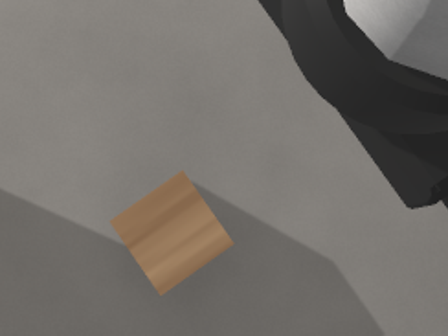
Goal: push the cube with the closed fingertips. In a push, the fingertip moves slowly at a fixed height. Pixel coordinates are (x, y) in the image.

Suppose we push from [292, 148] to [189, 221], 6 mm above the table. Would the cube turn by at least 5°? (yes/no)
no
